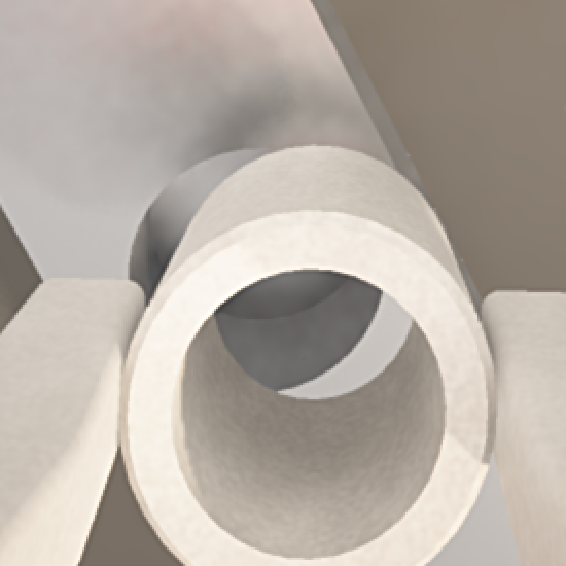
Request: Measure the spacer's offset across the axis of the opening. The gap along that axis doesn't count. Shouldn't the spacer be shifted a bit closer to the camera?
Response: No
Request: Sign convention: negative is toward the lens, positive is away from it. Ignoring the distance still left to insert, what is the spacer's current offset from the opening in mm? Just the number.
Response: -5.3
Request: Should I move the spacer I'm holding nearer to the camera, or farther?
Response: I should move it farther.
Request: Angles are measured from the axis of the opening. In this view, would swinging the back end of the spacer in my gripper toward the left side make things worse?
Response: Yes
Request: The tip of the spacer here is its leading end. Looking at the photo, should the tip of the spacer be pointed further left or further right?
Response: It should be pointed further left.
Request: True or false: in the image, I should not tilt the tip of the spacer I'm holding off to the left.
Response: False
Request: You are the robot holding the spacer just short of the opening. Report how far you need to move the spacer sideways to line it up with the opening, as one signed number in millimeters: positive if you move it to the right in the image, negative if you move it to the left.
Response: -6.6 mm
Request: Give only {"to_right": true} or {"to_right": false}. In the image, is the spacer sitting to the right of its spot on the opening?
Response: {"to_right": true}
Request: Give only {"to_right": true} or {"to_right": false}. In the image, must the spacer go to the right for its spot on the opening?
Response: {"to_right": false}
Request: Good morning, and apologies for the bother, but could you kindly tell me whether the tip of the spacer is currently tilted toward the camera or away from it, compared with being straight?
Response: Away
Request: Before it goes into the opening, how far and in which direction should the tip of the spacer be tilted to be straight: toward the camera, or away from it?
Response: 11° toward the camera
